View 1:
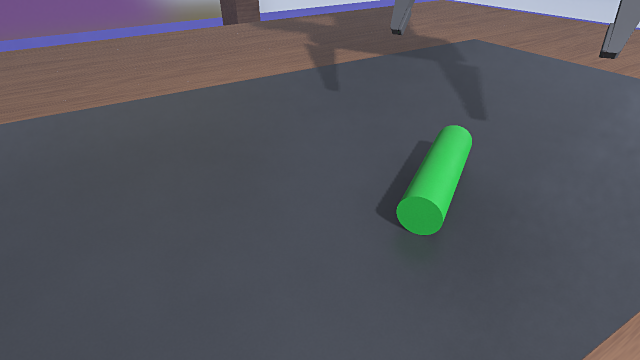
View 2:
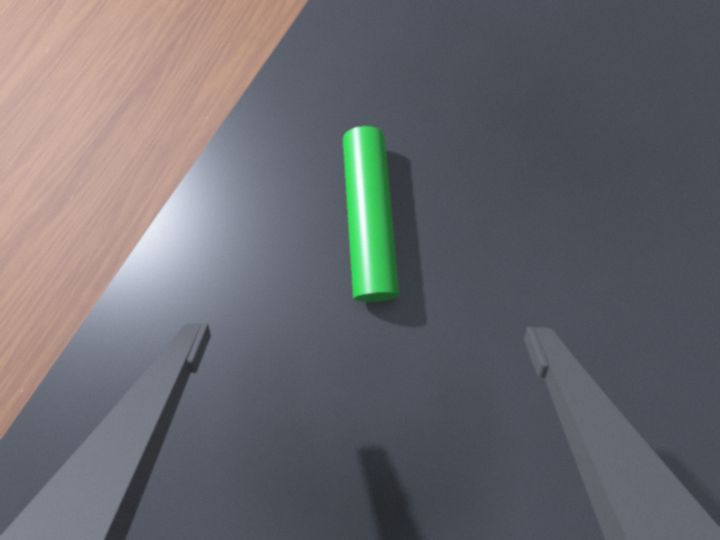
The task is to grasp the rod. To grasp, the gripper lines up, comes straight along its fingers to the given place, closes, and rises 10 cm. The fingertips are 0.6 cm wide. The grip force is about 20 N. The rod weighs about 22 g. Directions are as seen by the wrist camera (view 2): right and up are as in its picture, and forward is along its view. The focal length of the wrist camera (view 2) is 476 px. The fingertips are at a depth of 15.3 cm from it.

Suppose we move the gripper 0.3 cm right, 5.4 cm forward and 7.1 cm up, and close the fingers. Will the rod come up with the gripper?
No

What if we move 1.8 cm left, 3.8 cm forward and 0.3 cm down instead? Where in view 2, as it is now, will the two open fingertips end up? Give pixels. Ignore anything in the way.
[194, 325] and [446, 328]

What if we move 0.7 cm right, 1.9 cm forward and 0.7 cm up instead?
[244, 302] and [524, 305]

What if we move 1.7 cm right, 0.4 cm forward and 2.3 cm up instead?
[264, 256] and [571, 259]

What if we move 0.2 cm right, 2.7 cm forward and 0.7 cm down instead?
[238, 339] and [506, 342]

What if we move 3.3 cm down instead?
[210, 432] and [525, 437]

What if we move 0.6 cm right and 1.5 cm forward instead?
[241, 323] and [528, 327]
